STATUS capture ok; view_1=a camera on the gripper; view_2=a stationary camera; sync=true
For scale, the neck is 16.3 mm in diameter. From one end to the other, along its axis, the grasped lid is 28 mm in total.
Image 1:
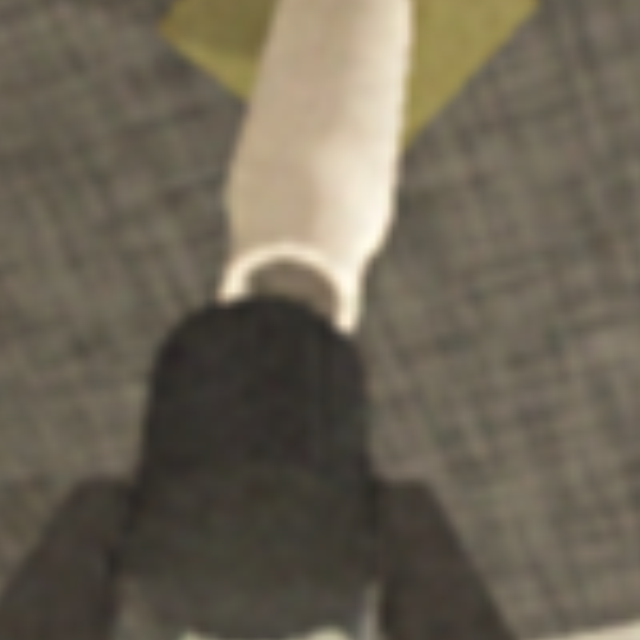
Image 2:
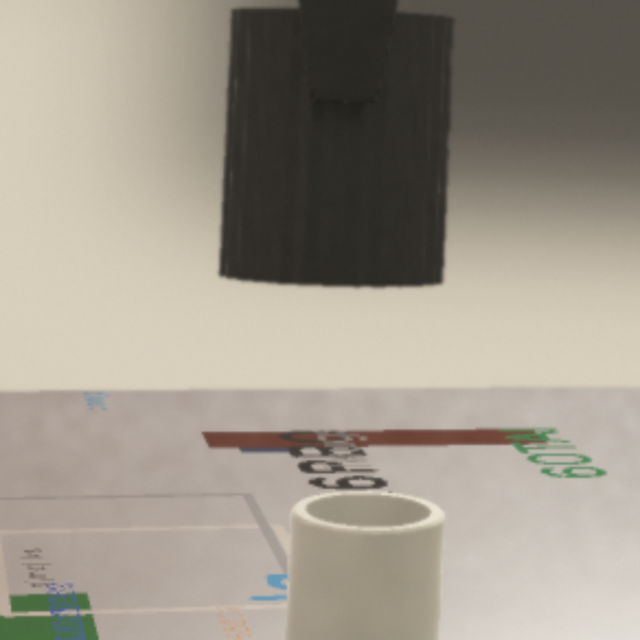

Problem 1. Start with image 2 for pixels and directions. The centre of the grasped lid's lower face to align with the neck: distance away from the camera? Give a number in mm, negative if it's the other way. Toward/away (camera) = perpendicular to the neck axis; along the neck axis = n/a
1
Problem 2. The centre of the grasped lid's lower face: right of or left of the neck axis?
left
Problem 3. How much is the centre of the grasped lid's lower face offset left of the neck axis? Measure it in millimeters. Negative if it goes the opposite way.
5
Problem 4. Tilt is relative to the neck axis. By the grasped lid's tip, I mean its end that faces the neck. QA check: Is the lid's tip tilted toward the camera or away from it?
The tip is tilted 5.6° toward the camera.
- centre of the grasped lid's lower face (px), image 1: x=258, y=386
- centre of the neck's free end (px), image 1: x=287, y=304
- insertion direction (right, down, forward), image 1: [0.10, -0.63, 0.77]
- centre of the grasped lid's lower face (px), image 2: x=331, y=278
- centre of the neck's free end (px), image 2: x=368, y=510
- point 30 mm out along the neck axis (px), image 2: x=381, y=227
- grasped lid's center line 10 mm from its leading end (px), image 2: x=335, y=183
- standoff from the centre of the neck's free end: 24 mm
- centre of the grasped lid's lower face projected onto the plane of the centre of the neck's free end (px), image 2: x=320, y=510
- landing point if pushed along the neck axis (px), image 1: x=283, y=268
